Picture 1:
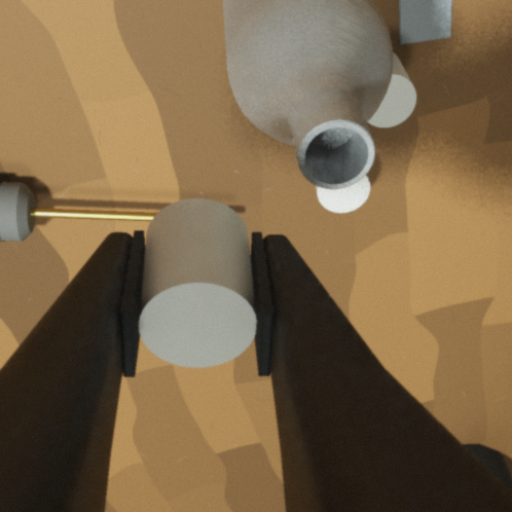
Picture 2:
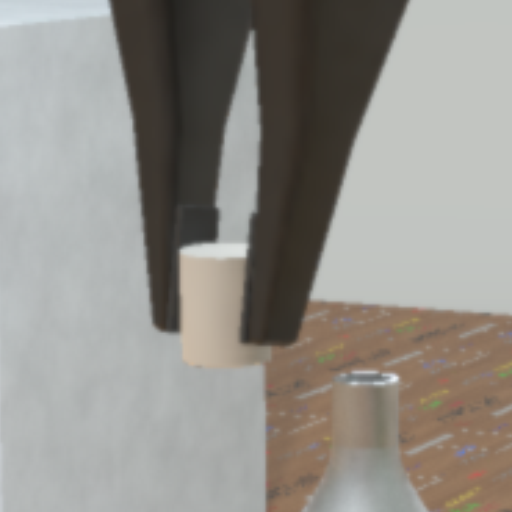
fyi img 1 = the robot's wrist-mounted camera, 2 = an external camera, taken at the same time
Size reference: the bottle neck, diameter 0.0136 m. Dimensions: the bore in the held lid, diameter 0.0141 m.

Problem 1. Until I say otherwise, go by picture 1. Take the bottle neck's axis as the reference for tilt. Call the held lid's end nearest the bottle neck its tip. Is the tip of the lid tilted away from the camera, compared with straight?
No
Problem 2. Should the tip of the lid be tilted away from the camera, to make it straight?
Yes
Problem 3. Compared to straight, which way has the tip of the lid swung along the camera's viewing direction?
Toward the camera
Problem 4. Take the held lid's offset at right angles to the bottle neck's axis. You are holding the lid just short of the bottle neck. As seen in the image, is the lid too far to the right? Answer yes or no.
No
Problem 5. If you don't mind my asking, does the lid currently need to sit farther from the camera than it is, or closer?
closer
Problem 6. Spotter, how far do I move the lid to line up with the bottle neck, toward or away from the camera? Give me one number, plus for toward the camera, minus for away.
+11.6 mm
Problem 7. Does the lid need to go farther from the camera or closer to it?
Closer to the camera, by 11.6 mm.
